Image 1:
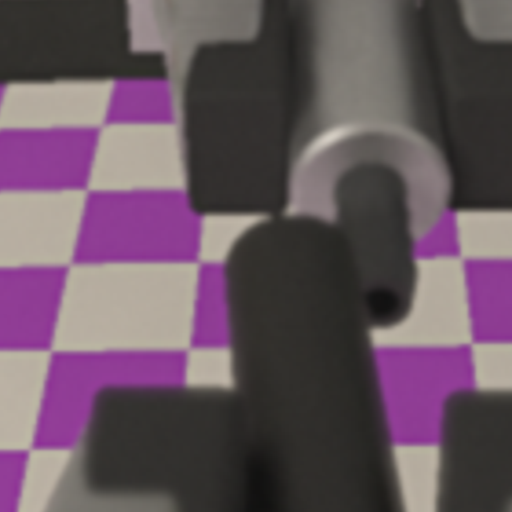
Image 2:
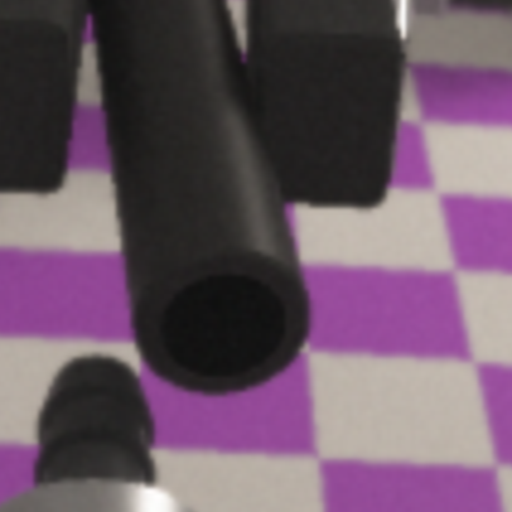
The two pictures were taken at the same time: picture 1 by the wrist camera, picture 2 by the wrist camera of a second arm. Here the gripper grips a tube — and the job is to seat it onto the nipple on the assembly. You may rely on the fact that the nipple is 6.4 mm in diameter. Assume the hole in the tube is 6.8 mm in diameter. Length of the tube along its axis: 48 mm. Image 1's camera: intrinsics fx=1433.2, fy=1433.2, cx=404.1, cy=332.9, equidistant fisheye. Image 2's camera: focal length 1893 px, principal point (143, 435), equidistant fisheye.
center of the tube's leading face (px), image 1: (290, 265)
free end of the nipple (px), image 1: (380, 303)
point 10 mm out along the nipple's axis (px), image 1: (388, 392)
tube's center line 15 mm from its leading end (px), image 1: (308, 403)
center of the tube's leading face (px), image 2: (223, 326)
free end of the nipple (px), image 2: (96, 390)
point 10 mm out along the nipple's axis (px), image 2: (98, 286)
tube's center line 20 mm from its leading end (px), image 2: (185, 141)
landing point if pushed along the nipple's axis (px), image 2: (223, 332)
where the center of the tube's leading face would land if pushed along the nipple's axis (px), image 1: (290, 261)
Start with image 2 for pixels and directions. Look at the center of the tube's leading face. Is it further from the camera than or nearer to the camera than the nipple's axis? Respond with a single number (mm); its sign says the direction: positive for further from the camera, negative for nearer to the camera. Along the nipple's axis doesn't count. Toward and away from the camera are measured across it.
-3.7
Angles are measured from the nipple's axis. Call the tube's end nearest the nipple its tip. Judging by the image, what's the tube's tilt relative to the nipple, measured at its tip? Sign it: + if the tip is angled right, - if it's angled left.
4°
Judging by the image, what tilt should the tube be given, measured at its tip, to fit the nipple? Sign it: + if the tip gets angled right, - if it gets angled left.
-4°
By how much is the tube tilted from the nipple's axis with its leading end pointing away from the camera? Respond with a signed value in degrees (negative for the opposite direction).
0
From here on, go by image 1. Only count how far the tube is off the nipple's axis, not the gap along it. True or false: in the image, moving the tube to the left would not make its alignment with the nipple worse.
False
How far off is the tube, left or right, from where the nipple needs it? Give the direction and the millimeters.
6.5 mm left
